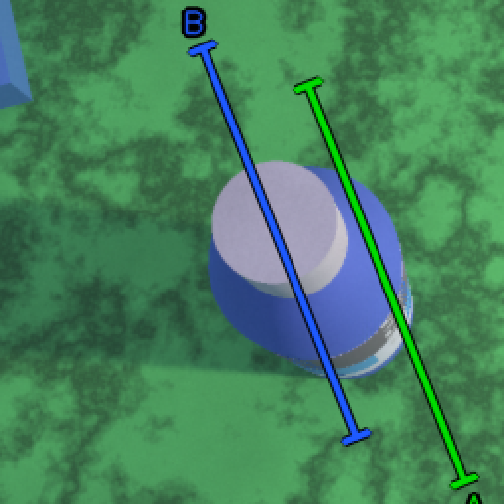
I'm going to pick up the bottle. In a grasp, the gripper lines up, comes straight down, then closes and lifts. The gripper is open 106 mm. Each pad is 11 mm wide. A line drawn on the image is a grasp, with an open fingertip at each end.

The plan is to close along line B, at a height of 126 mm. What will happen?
It's held firmly, and lifts cleanly.
